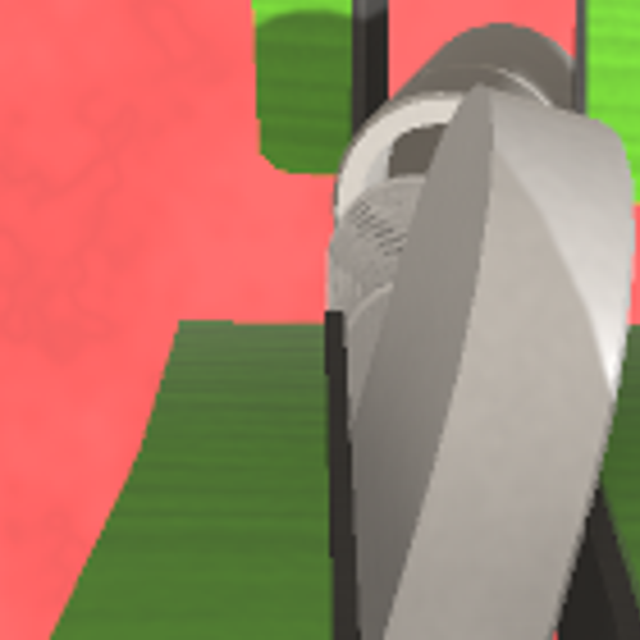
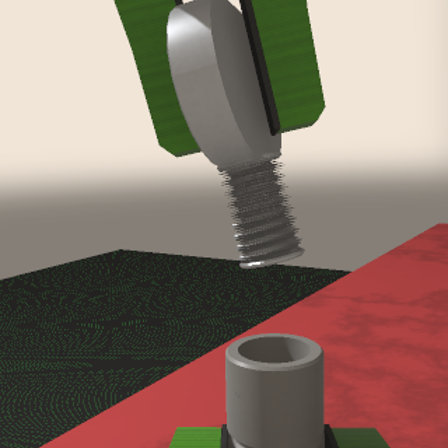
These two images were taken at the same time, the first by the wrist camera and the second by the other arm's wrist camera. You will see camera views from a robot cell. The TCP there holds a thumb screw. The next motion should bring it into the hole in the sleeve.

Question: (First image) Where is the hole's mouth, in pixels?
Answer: (444, 213)
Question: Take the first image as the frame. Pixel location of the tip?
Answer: (414, 259)
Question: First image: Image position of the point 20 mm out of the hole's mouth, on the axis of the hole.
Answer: (392, 299)
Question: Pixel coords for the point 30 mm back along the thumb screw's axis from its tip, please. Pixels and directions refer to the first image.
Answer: (455, 531)
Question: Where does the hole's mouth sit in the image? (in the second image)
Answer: (274, 349)
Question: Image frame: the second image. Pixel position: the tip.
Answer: (272, 260)
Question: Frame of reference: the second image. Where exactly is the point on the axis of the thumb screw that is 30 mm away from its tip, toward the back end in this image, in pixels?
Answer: (225, 60)
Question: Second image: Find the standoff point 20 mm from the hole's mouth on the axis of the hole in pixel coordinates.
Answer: (272, 215)
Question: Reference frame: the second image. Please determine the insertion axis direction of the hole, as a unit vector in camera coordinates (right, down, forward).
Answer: [0.02, 1.00, 0.10]
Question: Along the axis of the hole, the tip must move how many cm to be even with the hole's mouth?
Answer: 1.34 cm
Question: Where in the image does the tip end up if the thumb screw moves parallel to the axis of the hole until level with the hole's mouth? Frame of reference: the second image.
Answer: (273, 350)
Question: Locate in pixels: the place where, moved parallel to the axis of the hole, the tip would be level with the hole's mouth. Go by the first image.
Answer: (446, 206)
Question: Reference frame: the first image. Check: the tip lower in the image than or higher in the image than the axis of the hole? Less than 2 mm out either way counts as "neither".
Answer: neither
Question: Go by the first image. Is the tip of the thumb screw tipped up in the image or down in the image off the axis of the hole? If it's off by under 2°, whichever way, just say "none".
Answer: Up
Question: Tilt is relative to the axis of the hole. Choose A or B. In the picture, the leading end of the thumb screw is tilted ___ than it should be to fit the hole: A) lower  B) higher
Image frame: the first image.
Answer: B
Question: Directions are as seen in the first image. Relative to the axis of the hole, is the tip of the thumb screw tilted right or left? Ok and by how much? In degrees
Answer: Left, 12°
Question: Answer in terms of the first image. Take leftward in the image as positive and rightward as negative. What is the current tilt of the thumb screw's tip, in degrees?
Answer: 12°
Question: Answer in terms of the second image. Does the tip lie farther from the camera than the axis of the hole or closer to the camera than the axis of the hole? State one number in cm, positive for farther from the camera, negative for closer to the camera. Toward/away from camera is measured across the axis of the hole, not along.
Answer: -0.04
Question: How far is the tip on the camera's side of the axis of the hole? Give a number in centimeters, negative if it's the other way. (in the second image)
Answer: +0.04
